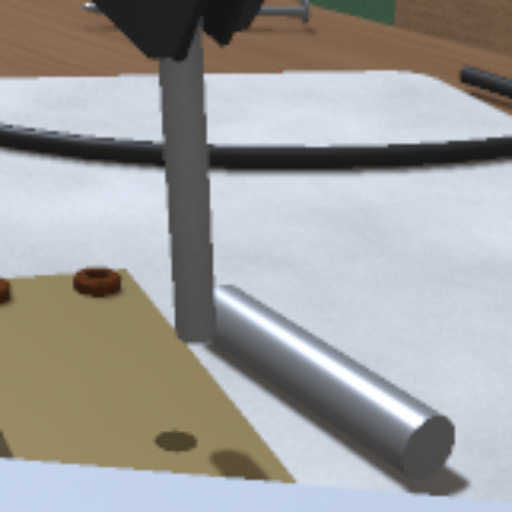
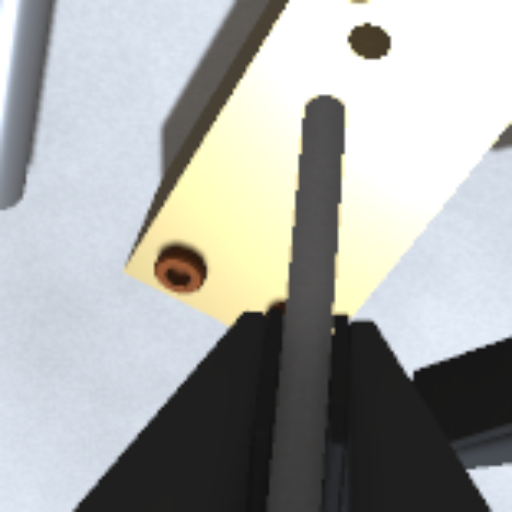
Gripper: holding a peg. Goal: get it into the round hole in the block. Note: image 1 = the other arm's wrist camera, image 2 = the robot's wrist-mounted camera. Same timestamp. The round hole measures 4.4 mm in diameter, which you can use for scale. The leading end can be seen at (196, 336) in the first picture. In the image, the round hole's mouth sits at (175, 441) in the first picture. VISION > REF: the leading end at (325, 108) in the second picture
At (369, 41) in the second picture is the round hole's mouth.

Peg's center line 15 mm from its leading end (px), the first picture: (188, 200)
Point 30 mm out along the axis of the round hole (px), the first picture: (192, 156)
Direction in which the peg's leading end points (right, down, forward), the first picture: [0.03, 0.89, 0.46]
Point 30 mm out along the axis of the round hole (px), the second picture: (302, 247)
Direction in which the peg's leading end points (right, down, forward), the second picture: [0.09, -0.73, 0.68]
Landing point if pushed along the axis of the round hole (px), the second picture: (348, 39)
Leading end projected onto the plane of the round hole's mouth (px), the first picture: (190, 434)
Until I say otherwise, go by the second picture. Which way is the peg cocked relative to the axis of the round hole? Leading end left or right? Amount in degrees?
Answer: 9° left
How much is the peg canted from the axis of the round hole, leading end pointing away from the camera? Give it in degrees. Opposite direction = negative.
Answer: +3
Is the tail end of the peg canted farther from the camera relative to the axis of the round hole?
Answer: No
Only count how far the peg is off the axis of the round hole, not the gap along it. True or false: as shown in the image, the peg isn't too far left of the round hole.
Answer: False
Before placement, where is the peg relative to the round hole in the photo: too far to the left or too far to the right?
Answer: It's too far to the left.
